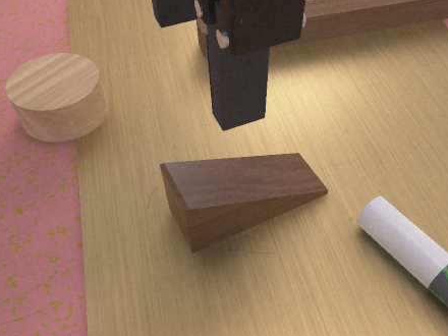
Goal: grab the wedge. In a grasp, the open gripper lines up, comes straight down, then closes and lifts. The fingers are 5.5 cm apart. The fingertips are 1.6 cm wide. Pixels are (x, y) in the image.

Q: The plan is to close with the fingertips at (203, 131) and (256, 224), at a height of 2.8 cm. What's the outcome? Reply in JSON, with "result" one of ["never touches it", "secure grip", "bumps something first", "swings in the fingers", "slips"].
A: {"result": "never touches it"}
